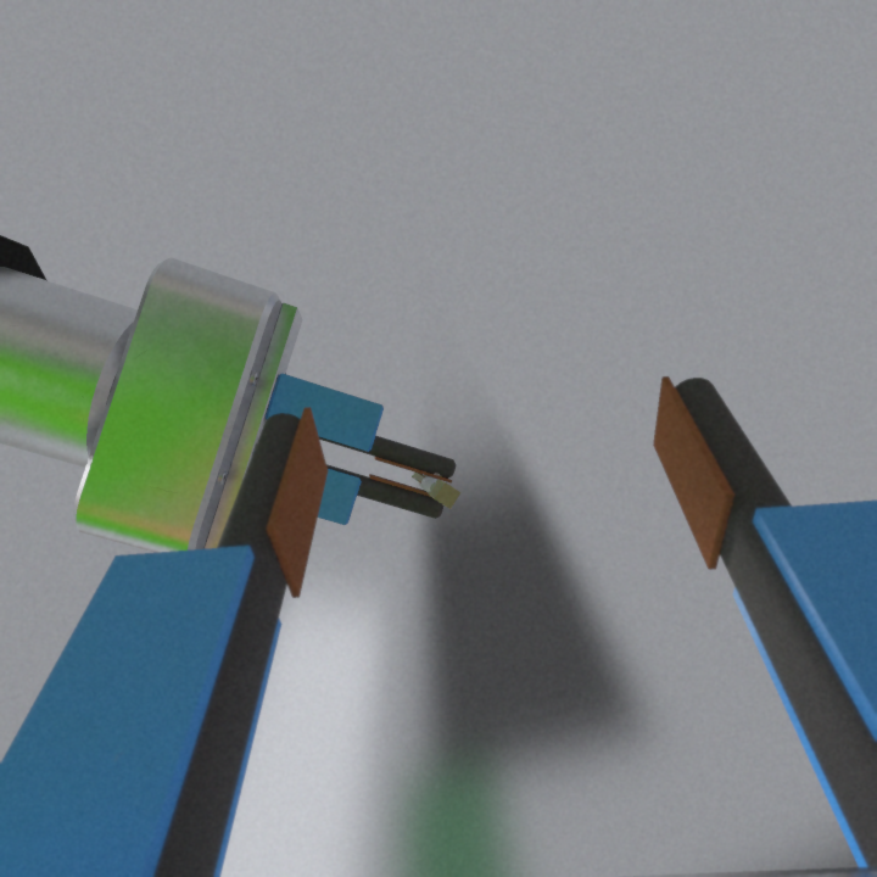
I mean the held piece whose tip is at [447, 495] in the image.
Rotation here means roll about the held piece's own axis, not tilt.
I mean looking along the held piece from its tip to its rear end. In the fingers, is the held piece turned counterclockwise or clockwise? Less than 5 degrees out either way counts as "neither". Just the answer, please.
Clockwise
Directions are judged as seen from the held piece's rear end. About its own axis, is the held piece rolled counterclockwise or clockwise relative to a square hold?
Counterclockwise
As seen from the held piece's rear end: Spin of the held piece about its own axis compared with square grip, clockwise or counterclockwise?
Counterclockwise
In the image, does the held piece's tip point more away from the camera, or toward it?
Toward
